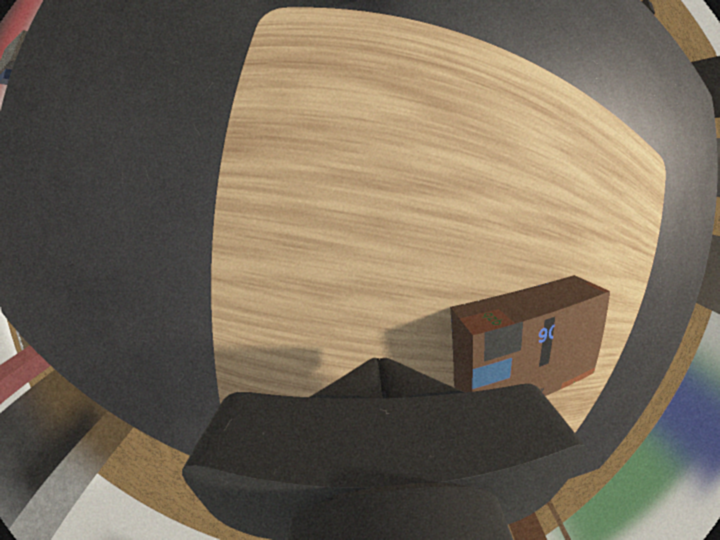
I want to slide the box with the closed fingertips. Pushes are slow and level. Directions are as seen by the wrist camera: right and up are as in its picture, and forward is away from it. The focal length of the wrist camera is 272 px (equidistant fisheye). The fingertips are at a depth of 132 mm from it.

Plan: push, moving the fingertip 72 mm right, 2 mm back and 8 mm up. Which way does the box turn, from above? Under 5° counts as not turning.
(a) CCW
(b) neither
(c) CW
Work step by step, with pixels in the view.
The push goes from [378, 366] to [508, 345].
In the view, it goes mostly right.
The center of mass is at [532, 344]. Projected to the push's height, it's at [543, 354].
The push's line passes above the center of mass.
Pushing right, above the center of mass, turns it clockwise.
Answer: c

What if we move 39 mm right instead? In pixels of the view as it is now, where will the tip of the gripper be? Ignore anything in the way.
[452, 364]

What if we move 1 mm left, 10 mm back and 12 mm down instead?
[376, 395]

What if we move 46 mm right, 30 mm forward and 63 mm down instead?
[438, 430]

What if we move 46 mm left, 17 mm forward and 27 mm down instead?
[299, 396]

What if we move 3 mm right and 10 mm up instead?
[385, 348]

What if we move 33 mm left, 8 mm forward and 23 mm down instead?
[318, 397]

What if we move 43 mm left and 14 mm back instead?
[288, 375]
